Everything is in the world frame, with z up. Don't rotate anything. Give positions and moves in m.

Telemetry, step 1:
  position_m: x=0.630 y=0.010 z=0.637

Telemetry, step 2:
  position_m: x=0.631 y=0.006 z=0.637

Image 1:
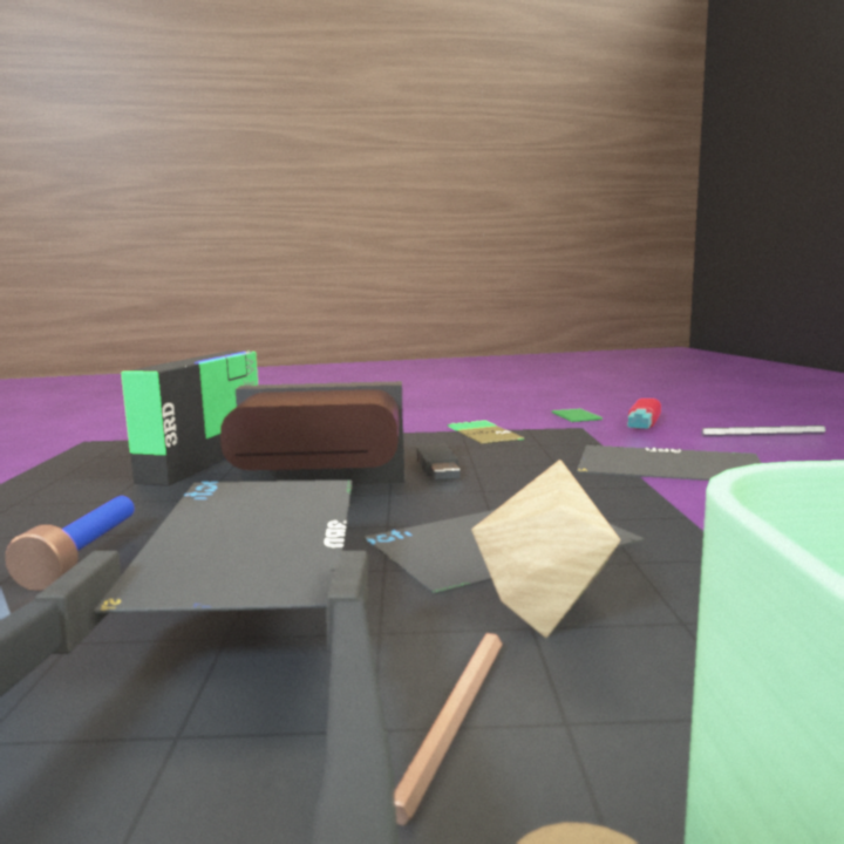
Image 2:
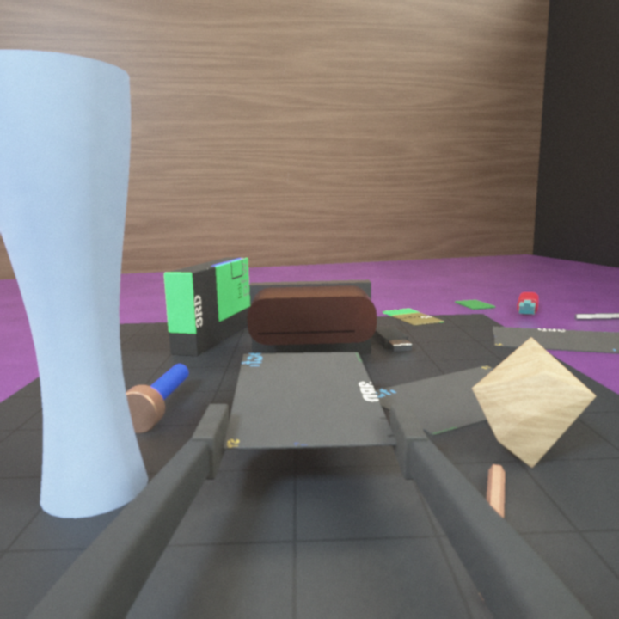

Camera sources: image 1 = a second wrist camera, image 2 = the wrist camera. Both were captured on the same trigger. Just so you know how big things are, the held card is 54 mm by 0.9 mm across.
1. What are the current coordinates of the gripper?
x=0.631 y=0.006 z=0.637
